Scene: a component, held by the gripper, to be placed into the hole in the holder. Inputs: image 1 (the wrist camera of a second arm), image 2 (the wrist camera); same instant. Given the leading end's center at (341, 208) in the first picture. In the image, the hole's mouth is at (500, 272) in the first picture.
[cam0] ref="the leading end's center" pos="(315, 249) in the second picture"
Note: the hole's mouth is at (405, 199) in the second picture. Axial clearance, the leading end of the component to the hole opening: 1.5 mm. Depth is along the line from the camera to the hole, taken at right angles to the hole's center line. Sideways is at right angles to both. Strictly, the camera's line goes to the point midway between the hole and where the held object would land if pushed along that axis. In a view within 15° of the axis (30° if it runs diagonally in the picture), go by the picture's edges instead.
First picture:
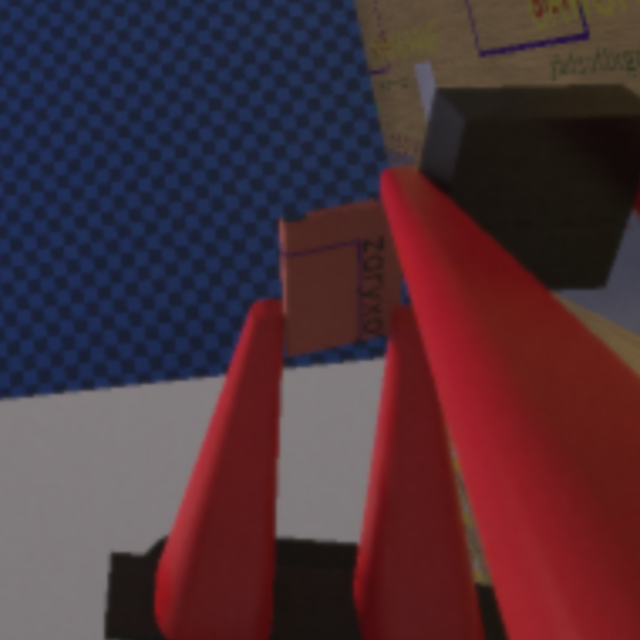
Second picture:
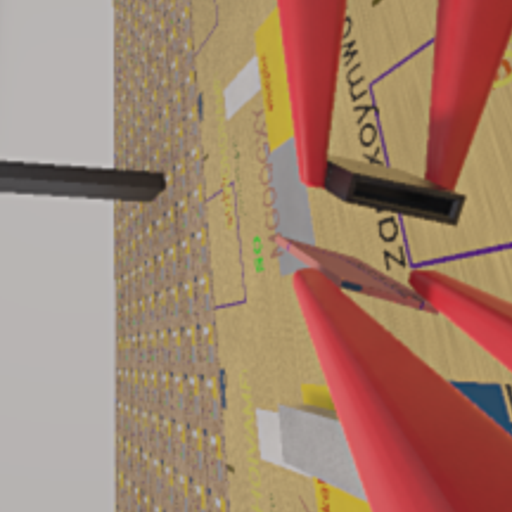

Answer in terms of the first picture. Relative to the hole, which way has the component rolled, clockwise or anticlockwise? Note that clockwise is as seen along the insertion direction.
Clockwise
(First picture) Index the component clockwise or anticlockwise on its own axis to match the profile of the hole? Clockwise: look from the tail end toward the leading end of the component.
Anticlockwise
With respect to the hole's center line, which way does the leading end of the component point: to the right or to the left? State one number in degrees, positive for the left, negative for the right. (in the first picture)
8
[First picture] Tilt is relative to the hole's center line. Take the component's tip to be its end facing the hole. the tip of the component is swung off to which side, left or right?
left
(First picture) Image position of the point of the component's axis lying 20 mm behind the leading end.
(342, 293)
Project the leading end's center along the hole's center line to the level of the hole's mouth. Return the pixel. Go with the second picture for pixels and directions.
(313, 247)
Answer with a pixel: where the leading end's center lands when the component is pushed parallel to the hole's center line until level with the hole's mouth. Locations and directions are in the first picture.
(342, 202)
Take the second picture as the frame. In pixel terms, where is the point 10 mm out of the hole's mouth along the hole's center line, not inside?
(426, 210)
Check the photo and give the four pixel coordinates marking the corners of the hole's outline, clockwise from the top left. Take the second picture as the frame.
(359, 181), (455, 202), (450, 217), (354, 196)
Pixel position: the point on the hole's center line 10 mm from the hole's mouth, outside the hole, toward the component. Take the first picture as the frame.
(487, 317)
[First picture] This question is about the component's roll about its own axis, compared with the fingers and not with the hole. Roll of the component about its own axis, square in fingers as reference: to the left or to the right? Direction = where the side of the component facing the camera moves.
Right
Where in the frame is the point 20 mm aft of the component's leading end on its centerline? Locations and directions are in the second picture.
(358, 276)
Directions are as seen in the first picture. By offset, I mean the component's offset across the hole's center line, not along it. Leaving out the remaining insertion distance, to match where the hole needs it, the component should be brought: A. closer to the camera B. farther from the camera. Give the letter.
A
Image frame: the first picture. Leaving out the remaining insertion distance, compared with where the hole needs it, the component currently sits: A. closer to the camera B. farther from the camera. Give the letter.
B
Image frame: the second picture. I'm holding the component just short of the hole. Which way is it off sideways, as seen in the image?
Left.
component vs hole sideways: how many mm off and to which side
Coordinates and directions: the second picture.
23.3 mm, left
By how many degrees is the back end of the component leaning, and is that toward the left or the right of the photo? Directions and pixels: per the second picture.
8°, toward the right.
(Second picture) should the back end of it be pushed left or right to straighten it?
left
